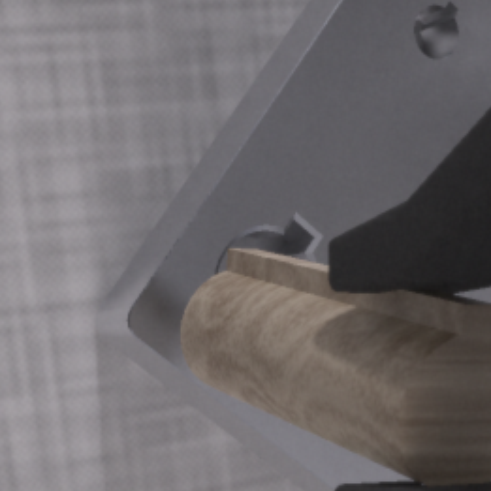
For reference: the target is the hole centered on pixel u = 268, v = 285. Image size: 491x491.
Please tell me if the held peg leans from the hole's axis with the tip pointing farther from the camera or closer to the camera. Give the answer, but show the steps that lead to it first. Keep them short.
Tip at [235, 330]
50 mm back along its center line: [422, 397]
If it were straight, that would be at [402, 329]
The difference has a component of 22.0 px farther from the camera
At about 6.95 px/mm, that's 22.0 / 6.95 = 3.2 mm
Its tail end leans asin(3.2 / 50) = 4° that way, so its tip points closer to the camera
Answer: Closer
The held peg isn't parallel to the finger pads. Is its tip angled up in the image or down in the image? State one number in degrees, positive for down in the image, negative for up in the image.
-14
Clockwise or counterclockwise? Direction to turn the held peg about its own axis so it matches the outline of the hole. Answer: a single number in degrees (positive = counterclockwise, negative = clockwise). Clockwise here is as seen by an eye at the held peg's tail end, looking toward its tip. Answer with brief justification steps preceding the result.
Across its tip, its midline runs from [230, 400] to [241, 258]
Matched to the hole, that would run from [194, 388] to [276, 273]
So it's rolled about 36° counterclockwise
Answer: -36
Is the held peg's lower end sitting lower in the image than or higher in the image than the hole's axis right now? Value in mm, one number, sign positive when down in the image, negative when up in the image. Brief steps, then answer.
Tip at [235, 330], hole at [268, 285]
Gap along the axis ≈ 23.4 mm
Pushed straight in, it lands at [182, 330]
Its miss has a component of 41.2 px down in the image
Scale that way ≈ 5.6 px/mm
Offset = 41.2 / 5.6 = 7.4 mm
Answer: 7.4
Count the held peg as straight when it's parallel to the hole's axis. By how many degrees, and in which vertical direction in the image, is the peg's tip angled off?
10° up
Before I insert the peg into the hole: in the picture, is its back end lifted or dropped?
Dropped
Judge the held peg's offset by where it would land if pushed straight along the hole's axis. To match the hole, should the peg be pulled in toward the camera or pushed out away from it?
Pushed out
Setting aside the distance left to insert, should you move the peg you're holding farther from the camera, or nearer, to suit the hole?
Farther
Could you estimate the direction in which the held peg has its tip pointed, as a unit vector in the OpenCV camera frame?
[-0.45, -0.27, 0.85]
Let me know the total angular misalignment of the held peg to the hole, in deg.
11
